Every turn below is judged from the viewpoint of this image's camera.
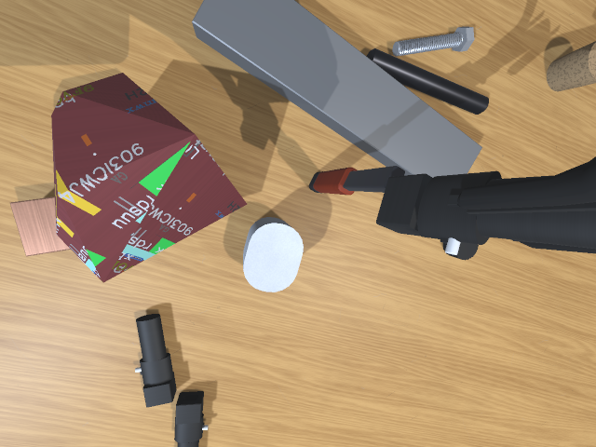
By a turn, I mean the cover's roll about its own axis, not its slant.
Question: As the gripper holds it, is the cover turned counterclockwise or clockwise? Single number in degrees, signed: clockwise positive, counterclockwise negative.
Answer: -8
